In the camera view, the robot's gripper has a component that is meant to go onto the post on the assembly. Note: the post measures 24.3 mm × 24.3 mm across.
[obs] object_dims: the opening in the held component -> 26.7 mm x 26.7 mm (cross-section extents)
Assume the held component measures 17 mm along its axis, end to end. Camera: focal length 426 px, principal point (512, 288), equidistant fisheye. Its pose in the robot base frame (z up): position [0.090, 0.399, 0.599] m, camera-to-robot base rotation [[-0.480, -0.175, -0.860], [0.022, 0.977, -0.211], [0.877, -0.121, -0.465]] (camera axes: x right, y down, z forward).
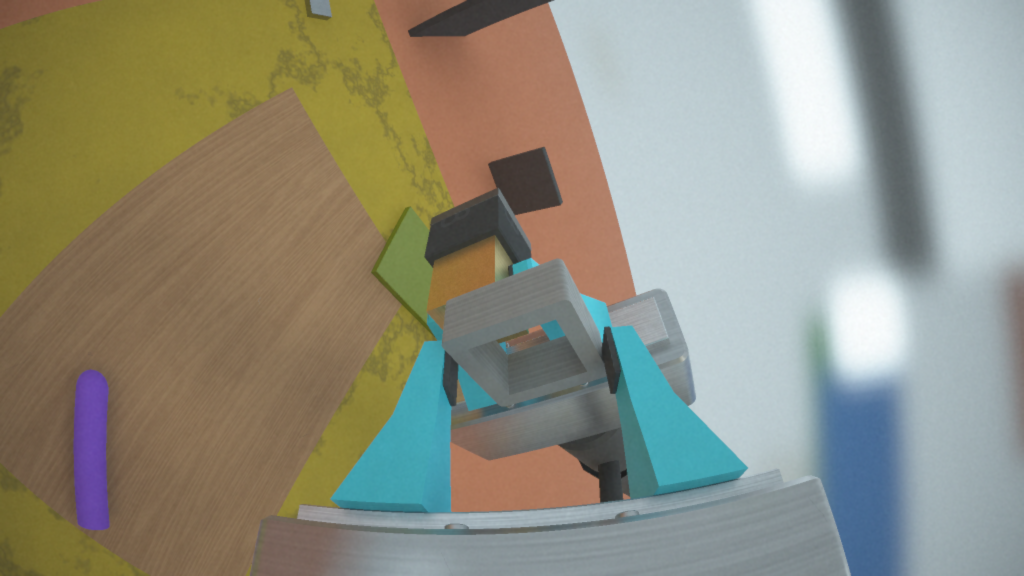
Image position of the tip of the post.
(478, 323)

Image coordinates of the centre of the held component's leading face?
(526, 319)

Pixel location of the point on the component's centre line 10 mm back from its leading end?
(528, 343)

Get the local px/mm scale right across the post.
3.1

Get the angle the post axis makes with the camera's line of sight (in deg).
48

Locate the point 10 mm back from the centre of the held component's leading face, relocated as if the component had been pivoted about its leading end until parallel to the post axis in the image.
(528, 343)

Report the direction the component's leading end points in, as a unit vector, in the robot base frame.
[-0.50, -0.82, -0.29]

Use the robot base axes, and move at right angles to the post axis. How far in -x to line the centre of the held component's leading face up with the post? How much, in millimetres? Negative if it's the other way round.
-6.6

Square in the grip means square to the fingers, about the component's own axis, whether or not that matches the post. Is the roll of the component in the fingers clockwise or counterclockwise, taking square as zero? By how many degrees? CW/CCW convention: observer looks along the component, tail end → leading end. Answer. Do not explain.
21° counterclockwise

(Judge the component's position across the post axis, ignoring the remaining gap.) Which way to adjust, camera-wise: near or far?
Far.

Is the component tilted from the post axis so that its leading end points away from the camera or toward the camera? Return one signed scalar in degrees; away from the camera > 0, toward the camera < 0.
0

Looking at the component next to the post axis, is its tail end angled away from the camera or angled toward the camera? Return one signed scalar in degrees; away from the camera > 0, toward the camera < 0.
0

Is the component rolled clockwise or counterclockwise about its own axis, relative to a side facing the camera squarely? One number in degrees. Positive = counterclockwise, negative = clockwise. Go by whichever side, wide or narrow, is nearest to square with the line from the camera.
+21
